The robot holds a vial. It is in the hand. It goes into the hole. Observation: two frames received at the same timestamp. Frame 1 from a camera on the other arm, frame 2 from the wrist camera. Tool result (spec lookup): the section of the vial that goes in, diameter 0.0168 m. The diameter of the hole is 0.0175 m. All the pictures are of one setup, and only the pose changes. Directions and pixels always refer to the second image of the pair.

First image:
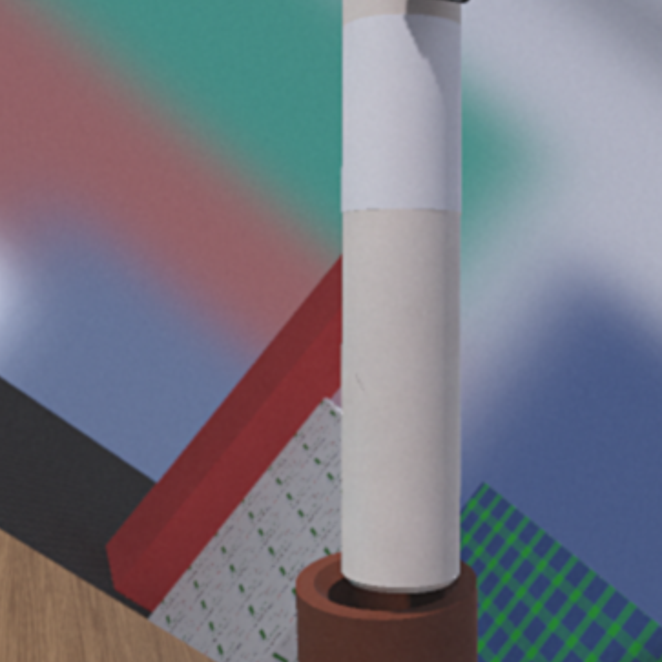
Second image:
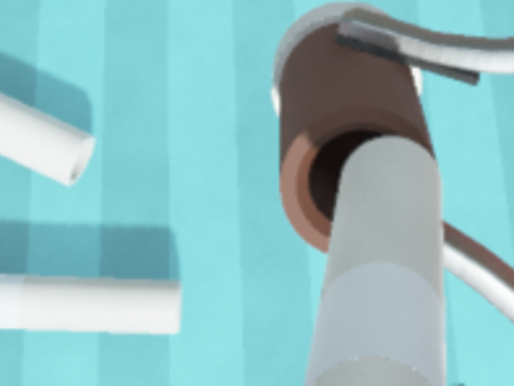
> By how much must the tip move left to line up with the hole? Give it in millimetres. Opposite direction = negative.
+5

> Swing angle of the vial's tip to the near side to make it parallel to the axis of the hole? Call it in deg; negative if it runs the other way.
+4.2

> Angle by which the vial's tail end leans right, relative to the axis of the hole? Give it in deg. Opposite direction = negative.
-5.4

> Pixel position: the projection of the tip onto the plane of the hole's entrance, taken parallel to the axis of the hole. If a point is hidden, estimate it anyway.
[390, 178]

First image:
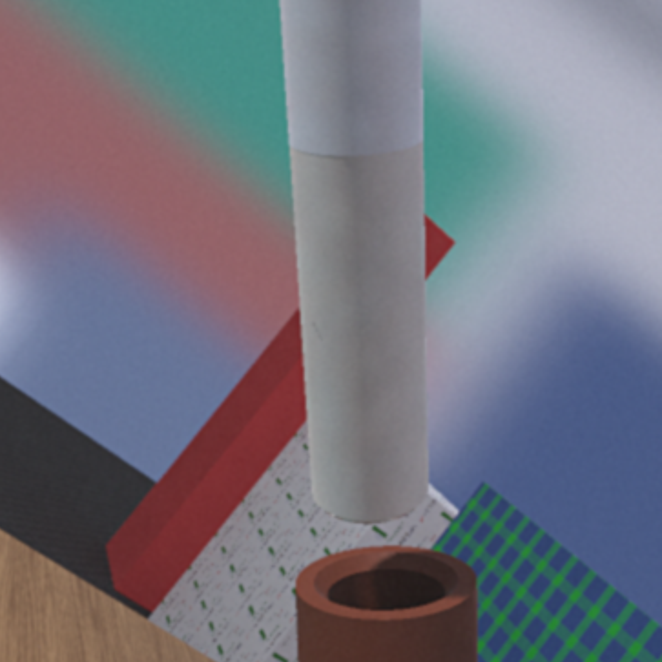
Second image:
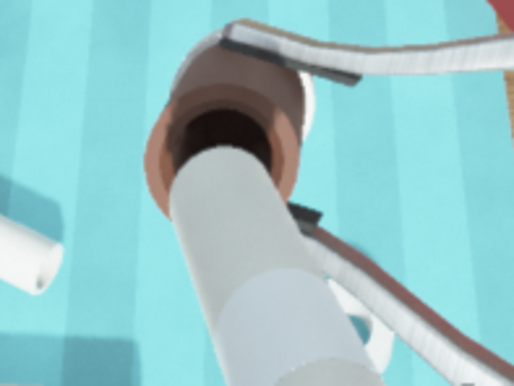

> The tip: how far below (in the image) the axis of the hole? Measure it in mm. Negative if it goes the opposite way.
+2

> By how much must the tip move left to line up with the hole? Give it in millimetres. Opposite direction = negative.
+1

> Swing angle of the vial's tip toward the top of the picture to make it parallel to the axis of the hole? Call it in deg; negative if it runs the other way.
-4.4

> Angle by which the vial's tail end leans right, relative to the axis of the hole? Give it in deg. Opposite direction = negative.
+13.4

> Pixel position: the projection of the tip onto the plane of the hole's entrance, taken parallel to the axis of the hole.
[226, 174]

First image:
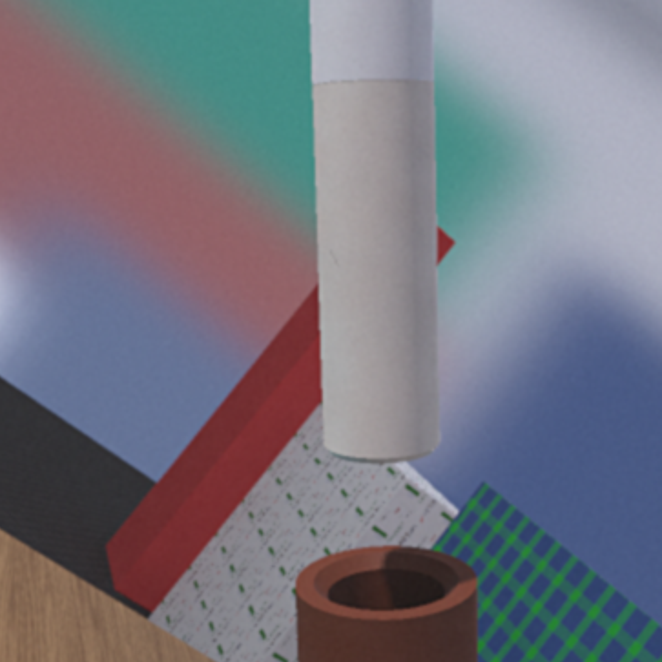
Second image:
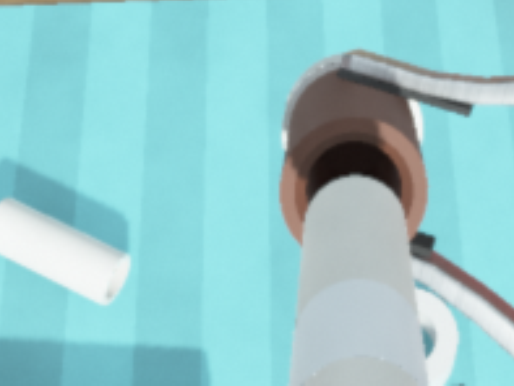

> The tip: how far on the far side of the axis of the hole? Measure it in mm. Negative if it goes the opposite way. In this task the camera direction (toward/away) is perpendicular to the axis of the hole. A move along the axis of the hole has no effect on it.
0

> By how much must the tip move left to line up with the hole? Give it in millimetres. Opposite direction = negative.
0

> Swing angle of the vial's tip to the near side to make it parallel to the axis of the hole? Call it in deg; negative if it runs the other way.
0.0

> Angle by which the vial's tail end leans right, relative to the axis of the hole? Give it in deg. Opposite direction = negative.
0.0

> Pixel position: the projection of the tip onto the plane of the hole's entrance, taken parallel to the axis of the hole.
[354, 192]

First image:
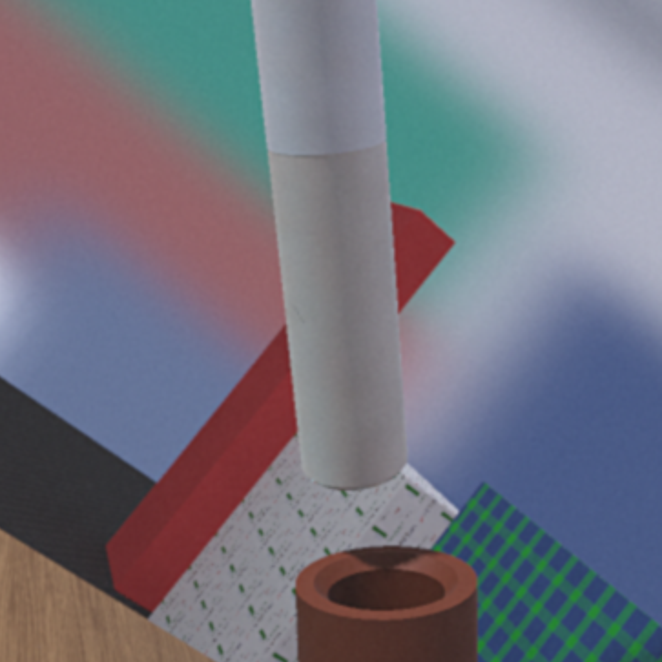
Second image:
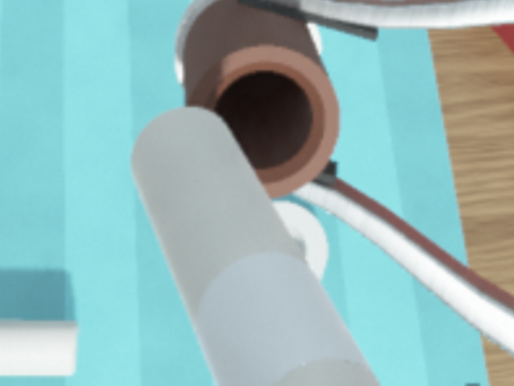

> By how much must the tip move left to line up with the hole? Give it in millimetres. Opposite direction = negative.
-14

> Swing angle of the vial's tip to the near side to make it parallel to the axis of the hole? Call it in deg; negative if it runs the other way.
-7.3

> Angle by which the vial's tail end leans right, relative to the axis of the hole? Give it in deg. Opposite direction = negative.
+10.1

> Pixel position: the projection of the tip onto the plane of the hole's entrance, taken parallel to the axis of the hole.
[180, 129]

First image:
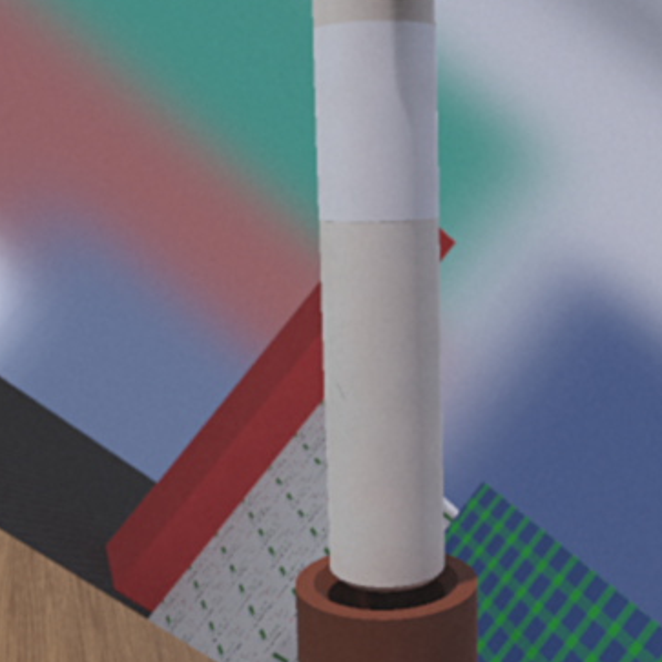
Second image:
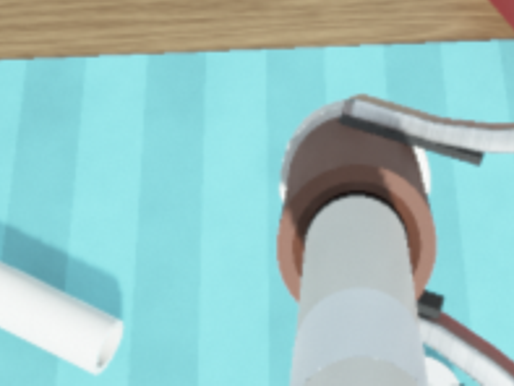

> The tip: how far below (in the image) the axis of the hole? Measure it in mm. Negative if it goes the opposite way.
0

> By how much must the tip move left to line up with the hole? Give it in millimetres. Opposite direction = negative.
0

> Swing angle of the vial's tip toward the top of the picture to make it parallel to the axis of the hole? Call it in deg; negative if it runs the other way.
0.0

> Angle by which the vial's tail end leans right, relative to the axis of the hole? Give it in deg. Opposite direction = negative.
-0.1

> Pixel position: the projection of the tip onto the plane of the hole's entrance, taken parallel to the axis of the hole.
[356, 244]

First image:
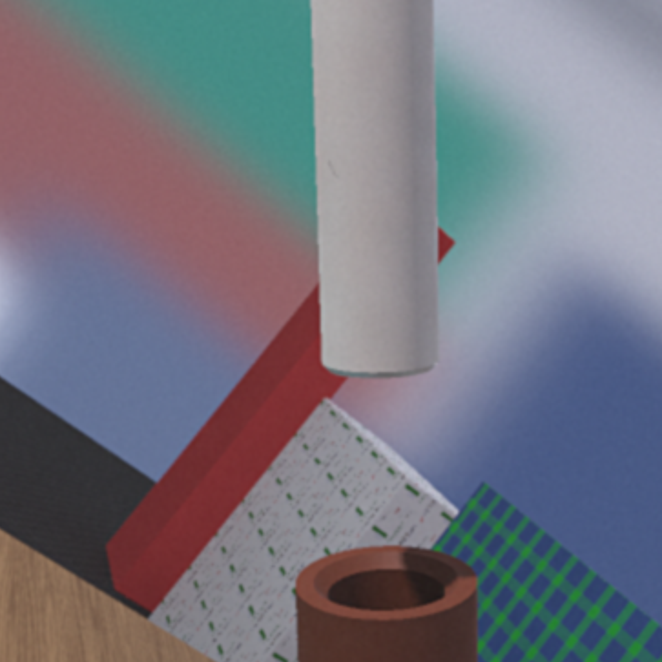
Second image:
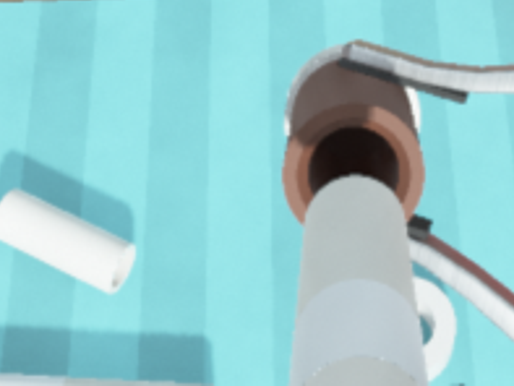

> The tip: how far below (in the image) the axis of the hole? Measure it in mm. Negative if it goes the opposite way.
0

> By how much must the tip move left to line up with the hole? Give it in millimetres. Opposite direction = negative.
0

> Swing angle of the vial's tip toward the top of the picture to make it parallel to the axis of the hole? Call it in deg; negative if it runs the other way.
0.0

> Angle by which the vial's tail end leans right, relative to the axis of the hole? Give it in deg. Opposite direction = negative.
0.0

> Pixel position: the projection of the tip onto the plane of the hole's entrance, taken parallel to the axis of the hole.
[353, 175]
